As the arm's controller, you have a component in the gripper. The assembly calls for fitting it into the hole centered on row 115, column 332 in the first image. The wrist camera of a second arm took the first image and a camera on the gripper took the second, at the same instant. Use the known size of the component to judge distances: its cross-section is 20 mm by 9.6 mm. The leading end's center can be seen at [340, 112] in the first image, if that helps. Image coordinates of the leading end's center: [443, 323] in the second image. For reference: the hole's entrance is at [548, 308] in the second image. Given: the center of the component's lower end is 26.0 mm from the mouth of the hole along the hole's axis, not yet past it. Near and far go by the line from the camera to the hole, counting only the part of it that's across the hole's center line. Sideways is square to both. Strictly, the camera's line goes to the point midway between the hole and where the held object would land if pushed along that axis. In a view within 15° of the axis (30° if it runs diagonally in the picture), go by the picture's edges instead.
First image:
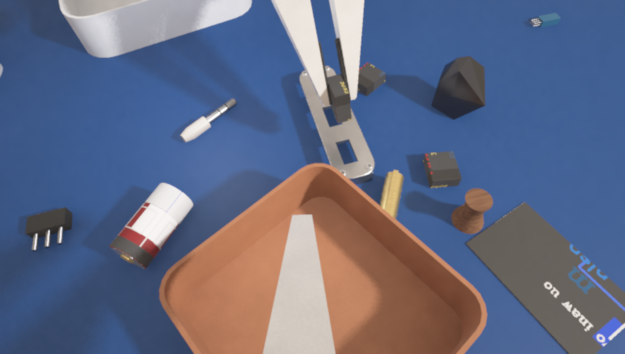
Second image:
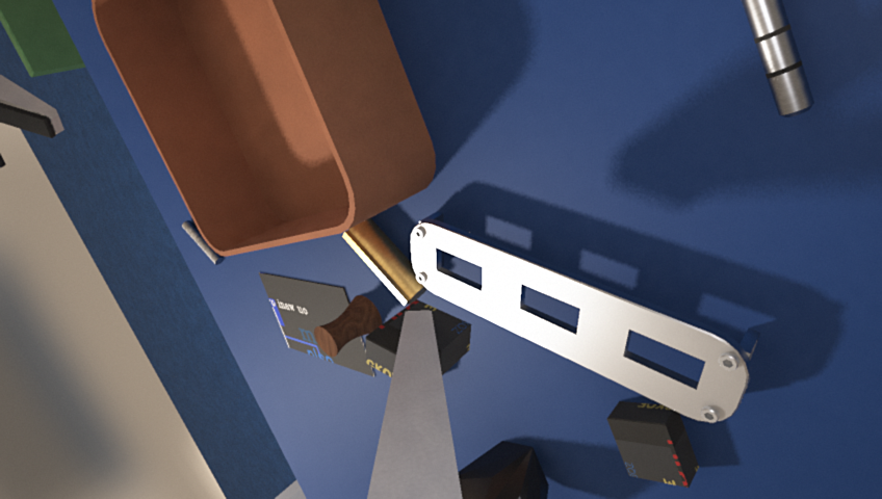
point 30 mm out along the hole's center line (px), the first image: [331, 86]
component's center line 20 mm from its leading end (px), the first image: [337, 89]
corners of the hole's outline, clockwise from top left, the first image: [321, 107], [334, 104], [342, 124], [329, 127]
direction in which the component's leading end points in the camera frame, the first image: [0.13, 0.59, 0.80]
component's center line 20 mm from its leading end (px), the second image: [401, 358]
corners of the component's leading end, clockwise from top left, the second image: [417, 298], [472, 323], [470, 349], [417, 324]
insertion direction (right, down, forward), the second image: [0.64, -0.42, 0.64]
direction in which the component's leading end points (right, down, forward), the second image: [0.58, -0.38, 0.72]
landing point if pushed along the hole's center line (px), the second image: [492, 284]
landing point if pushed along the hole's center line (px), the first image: [340, 136]
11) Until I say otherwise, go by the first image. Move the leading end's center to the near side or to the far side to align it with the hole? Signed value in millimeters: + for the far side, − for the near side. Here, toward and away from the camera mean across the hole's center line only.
20.2
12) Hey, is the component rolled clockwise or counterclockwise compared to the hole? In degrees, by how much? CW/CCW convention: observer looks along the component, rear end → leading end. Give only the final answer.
clockwise, 1°
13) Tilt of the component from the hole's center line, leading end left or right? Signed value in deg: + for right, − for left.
5
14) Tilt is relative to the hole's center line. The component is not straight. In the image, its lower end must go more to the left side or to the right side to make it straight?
left
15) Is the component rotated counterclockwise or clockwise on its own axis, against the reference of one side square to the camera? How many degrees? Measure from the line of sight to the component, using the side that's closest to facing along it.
counterclockwise, 11°
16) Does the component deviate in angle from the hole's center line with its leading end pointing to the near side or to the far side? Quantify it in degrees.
near side, 3°
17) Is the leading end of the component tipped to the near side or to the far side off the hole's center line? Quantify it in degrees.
near side, 3°
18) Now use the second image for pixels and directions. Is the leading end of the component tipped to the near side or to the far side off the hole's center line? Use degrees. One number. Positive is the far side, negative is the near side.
6
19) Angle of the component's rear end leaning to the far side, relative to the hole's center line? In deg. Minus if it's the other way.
-6
